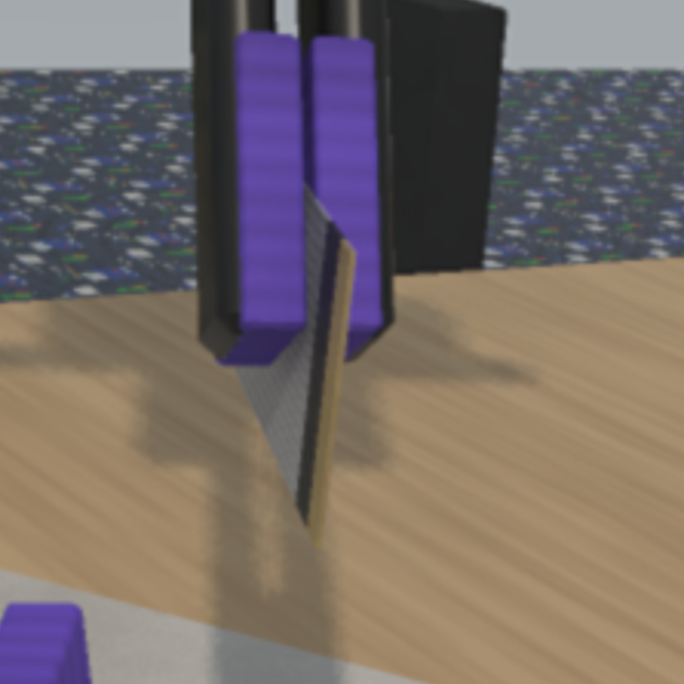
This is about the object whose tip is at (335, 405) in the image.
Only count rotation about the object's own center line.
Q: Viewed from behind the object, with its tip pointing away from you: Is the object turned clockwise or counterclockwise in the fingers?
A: Counterclockwise
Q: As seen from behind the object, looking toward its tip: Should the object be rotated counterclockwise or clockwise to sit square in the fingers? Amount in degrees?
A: Clockwise, 3°
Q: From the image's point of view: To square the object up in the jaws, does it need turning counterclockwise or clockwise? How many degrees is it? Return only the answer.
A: Counterclockwise, 3°
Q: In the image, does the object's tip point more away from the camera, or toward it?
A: Toward
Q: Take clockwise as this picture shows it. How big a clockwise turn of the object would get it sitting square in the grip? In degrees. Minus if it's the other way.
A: -3
